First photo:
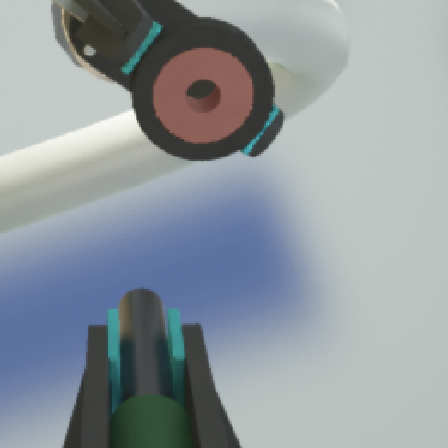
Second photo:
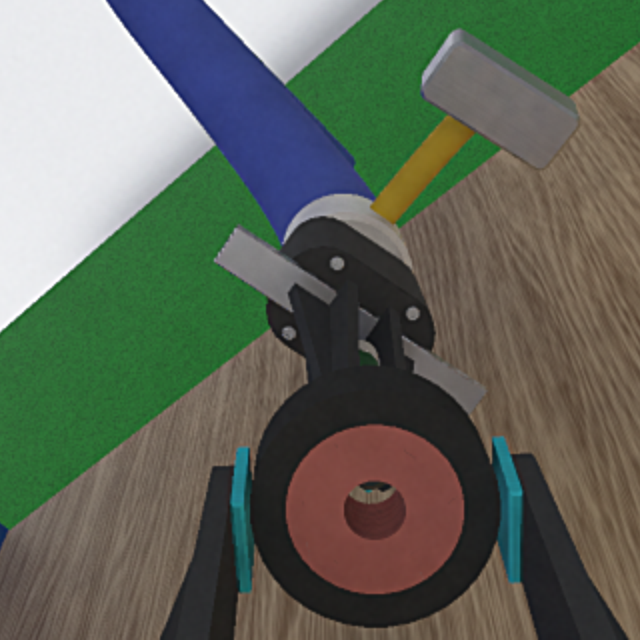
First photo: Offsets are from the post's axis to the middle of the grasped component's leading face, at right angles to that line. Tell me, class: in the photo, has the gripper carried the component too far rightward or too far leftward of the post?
It has carried it too far rightward.

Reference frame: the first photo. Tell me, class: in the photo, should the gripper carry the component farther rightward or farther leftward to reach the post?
It should carry it farther leftward.

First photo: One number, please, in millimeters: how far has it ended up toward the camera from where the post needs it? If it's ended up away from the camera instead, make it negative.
+20 mm

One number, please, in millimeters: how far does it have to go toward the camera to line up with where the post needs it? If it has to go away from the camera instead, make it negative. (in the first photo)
-20 mm
